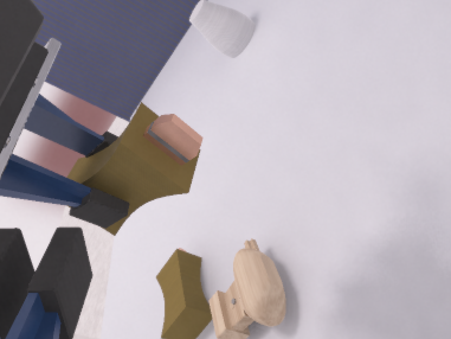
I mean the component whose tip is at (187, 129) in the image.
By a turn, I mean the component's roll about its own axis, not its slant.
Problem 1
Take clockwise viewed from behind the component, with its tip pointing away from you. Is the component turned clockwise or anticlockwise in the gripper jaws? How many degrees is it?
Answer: Anticlockwise, 12°
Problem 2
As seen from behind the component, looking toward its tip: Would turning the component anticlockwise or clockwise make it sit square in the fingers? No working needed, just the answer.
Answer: Clockwise
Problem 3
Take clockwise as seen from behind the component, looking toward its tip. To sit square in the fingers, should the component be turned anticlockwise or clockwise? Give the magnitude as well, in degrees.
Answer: Clockwise, 12°
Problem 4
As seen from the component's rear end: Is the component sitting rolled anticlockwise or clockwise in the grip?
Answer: Anticlockwise
